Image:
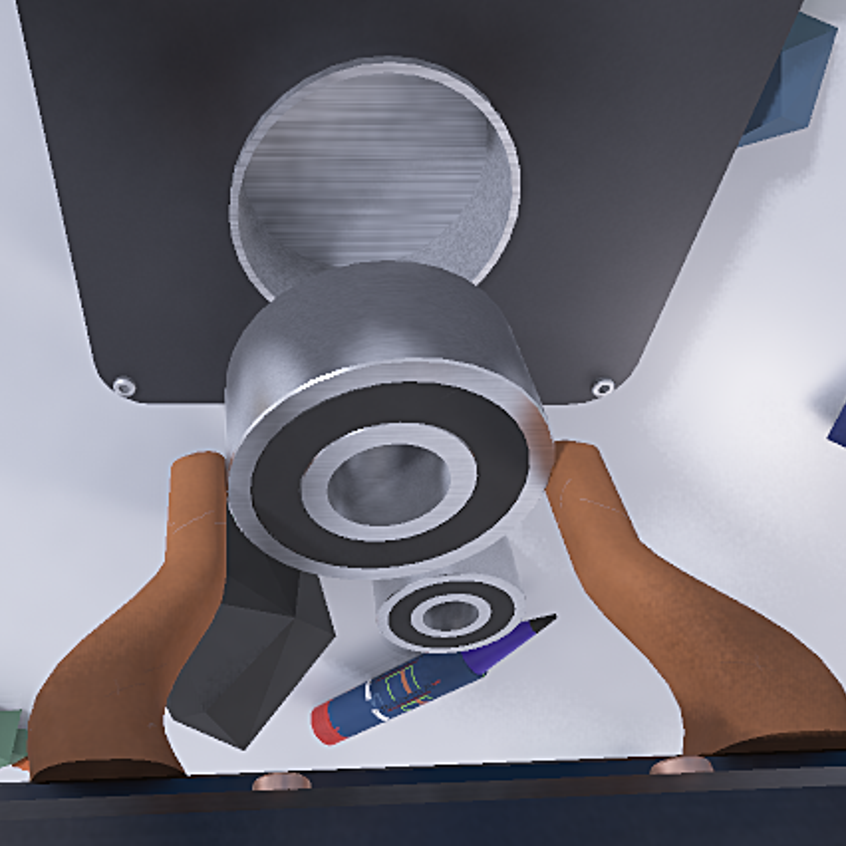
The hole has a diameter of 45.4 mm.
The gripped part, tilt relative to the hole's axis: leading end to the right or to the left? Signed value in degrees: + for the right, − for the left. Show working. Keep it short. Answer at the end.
Leading end at (369,387)
20 mm back along its center line: (387,482)
If it were straight, that would be at (382,482)
The difference has a component of 5.2 px to the right
At about 7.29 px/mm, that's 5.2 / 7.29 = 0.7 mm
Its rear end leans asin(0.7 / 20) = 2° that way, so its leading end points to the left
Answer: -2
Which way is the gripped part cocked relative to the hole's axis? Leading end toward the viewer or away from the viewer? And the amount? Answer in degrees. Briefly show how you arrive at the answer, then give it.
If it were straight, the gripped part would be seen about 41° from end-on
It's seen about 42° from end-on
Its rear end leans 42 - 41 = 1° away from the viewer, so its leading end points toward the viewer
Answer: toward, 1°
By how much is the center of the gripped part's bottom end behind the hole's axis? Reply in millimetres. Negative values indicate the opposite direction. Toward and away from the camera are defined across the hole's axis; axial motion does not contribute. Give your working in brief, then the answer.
Leading end at (369,387), hole at (373,217)
Gap along the axis ≈ 27.5 mm
Pushed straight in, it lands at (356,287)
Its miss has a component of 64.8 px away from the viewer
Scale that way ≈ 5.06 px/mm
Offset = 64.8 / 5.06 = 12.8 mm
Answer: 12.8
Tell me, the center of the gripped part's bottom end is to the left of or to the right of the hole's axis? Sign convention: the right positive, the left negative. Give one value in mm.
-4.7
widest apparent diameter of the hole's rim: 281 px
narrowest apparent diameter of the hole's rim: 247 px
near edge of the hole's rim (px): (353,77)
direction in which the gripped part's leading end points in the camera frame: [-0.04, -0.74, 0.67]
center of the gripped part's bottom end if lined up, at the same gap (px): (390,315)
